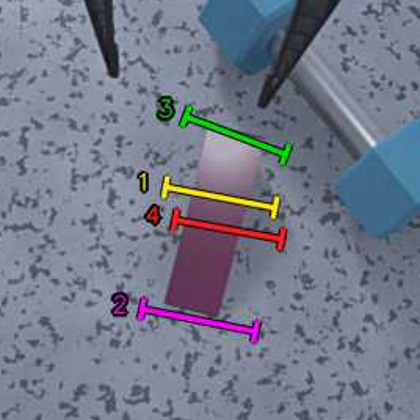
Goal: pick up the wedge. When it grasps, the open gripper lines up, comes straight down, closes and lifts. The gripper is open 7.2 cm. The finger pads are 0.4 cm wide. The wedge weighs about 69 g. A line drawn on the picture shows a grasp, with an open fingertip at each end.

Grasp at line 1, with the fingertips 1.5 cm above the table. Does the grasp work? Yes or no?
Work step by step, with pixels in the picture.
Open fingertips: (165, 187) and (275, 207)
Way in: clear.
The fingers overlap it by 1.0 cm from their tips.
Width at the pads: 3.5 cm
Once gripped, the pads press on it head-on.
Weight: about 69 g
Center of mass: (218, 202), 0.3 cm horizontally from the middle of where it's gripped
The pads can hold that.
Answer: Yes
